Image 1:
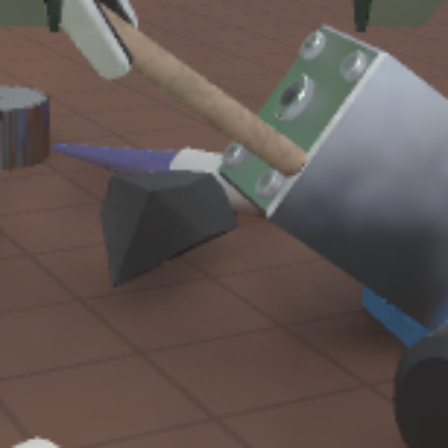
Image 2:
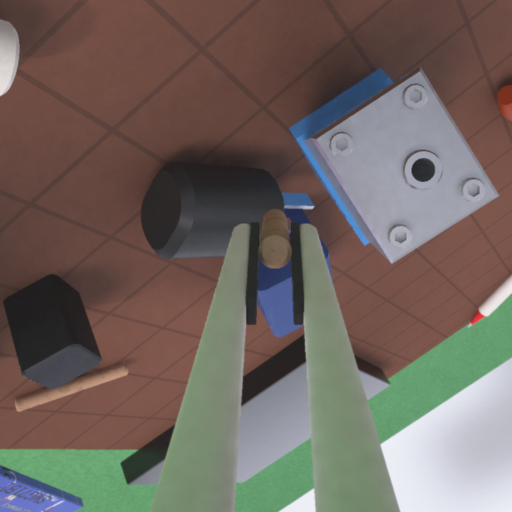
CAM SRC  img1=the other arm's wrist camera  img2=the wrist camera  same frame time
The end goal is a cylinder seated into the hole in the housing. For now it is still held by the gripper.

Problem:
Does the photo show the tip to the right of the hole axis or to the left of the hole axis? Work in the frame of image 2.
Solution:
Left
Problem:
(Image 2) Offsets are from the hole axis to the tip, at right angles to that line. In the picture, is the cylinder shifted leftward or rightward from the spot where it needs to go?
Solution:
It's shifted leftward.
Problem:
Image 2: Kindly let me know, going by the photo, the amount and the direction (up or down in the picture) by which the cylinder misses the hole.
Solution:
Down, 12.0 mm
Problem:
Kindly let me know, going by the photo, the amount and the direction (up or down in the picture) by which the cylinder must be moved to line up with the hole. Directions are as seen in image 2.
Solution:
Up, 12.0 mm
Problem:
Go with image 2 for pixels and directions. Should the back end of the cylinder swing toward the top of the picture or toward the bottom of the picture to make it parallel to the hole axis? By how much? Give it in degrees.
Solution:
0°
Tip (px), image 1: (297, 166)
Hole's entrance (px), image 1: (289, 94)
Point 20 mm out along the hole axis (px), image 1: (215, 39)
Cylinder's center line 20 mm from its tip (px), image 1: (211, 104)
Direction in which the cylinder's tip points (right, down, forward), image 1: [0.76, 0.55, 0.35]
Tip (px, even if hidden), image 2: (275, 220)
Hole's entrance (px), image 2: (423, 170)
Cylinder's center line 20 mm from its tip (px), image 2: (275, 231)
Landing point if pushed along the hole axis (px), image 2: (275, 217)
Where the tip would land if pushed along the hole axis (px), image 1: (328, 187)
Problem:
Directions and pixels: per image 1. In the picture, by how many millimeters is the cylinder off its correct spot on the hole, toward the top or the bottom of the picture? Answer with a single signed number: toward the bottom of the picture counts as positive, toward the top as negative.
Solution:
+10.0 mm
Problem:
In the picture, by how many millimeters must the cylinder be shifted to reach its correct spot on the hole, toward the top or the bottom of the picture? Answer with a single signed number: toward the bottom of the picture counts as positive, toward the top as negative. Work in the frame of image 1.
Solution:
-10.0 mm
